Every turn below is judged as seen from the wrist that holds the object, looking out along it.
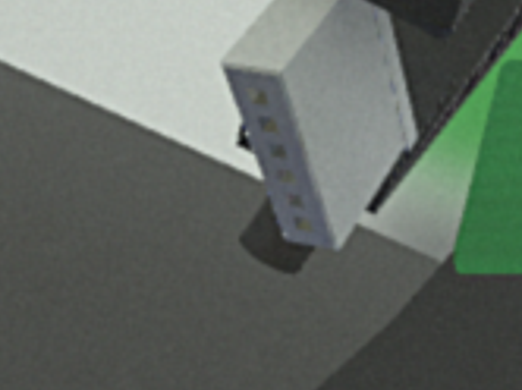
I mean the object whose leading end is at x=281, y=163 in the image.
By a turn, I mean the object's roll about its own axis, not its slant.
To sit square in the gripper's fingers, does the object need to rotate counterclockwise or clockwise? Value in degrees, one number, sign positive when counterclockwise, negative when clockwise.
26
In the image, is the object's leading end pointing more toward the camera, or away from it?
Toward
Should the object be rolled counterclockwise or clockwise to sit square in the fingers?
Counterclockwise
